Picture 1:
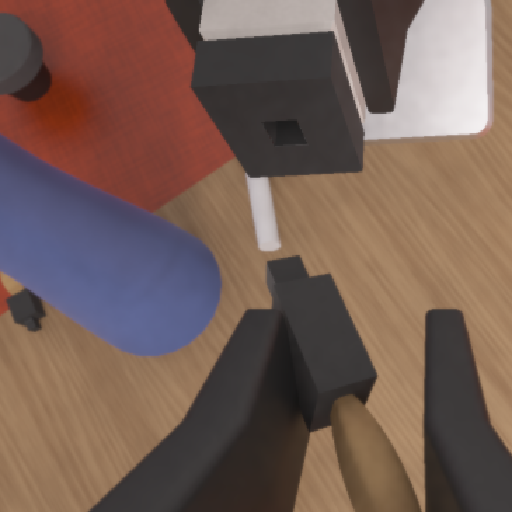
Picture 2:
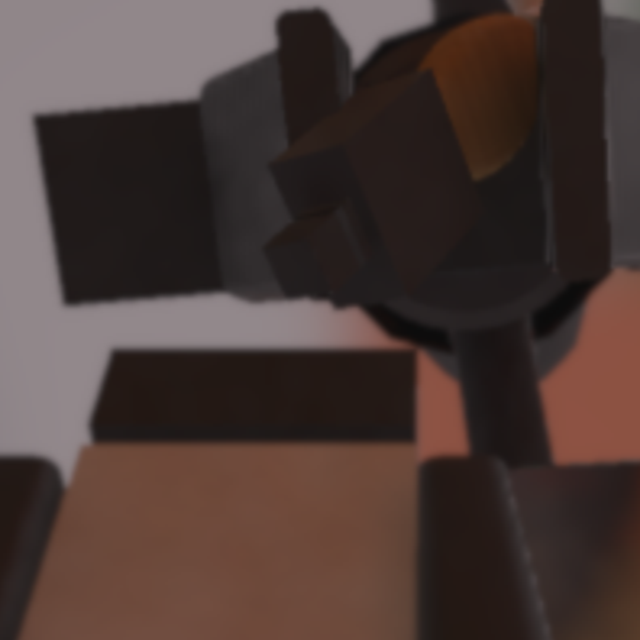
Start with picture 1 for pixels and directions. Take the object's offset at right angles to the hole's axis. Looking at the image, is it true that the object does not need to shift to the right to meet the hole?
Yes
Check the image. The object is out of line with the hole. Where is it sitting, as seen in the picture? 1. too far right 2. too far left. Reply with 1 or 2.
1
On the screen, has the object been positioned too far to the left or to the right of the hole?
It has been positioned too far to the right.
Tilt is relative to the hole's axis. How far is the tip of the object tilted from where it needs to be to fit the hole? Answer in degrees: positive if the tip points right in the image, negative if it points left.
-23°
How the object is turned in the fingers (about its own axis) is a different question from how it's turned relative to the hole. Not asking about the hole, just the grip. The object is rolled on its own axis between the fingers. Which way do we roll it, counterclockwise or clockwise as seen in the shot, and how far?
Counterclockwise, 18°
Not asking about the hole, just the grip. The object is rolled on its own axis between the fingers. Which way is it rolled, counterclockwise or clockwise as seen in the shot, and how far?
Clockwise, 18°
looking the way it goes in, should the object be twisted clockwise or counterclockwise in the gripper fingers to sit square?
counterclockwise
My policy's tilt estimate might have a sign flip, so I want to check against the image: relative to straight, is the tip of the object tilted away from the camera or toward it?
The tip is tilted away from the camera.
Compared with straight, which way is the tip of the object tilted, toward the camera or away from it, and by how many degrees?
Away from the camera, 10°
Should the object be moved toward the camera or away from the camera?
toward the camera
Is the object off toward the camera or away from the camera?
away from the camera
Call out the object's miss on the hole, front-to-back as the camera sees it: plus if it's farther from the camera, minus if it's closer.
+2.4 mm
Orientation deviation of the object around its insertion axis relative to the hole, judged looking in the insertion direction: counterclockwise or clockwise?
clockwise
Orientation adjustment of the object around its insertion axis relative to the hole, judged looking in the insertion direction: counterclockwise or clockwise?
counterclockwise
